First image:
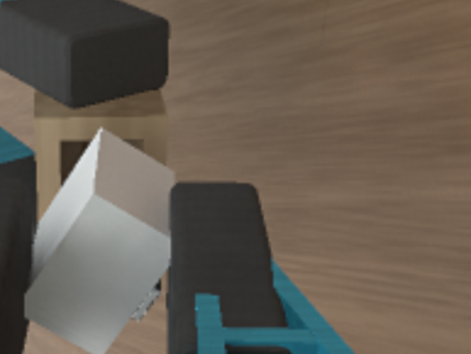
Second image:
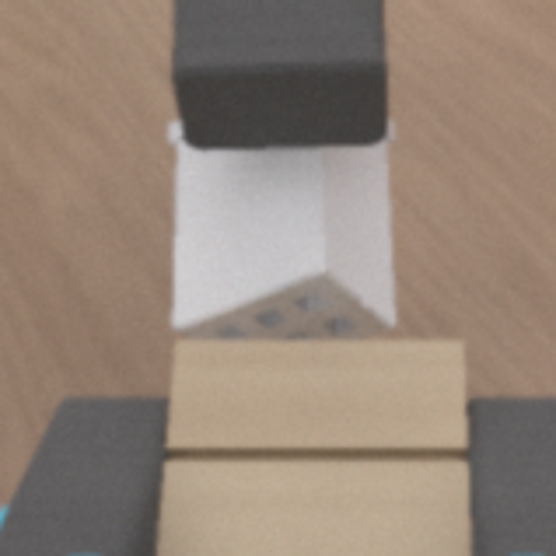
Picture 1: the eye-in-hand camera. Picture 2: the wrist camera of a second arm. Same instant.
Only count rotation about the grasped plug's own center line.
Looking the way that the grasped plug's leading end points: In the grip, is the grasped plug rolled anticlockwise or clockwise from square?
clockwise
